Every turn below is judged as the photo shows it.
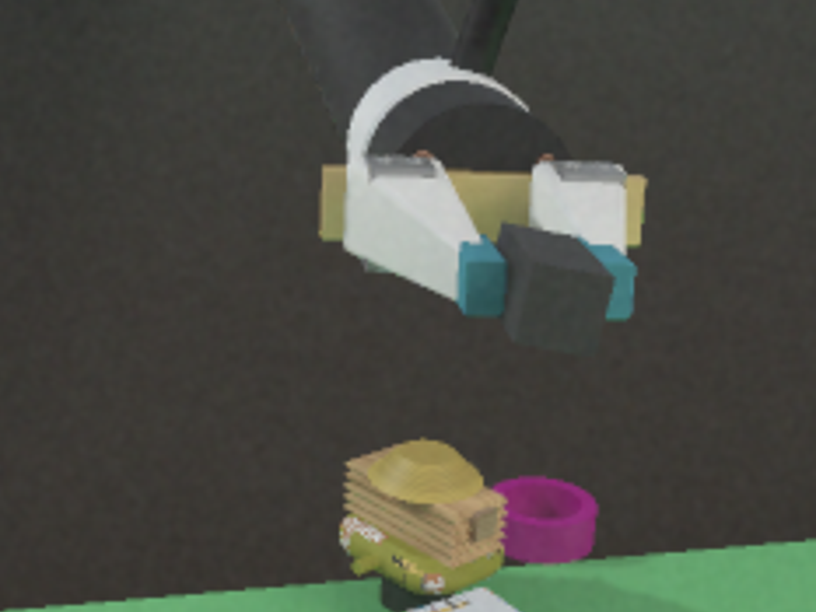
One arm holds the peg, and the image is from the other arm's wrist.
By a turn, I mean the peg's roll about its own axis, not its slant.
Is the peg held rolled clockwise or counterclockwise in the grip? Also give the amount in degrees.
10° clockwise
